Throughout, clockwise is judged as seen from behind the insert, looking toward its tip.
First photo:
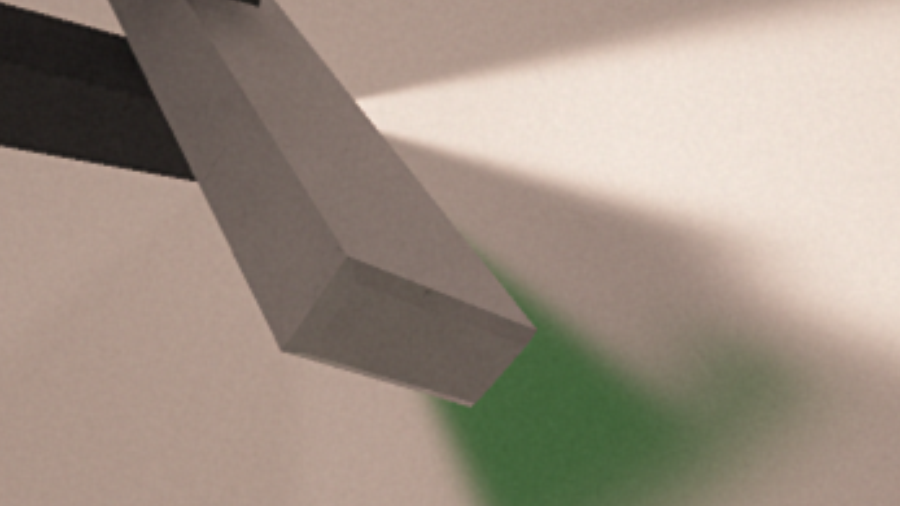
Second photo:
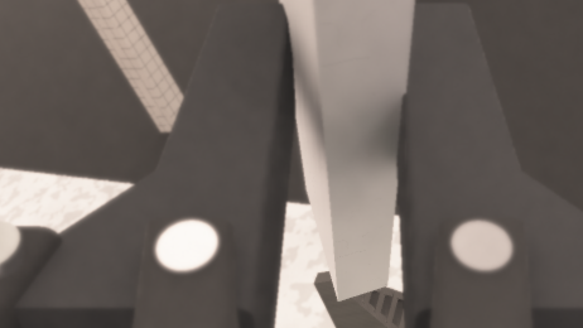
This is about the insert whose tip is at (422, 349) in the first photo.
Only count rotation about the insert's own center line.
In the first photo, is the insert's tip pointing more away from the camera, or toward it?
toward
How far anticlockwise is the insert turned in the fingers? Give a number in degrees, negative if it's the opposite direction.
17
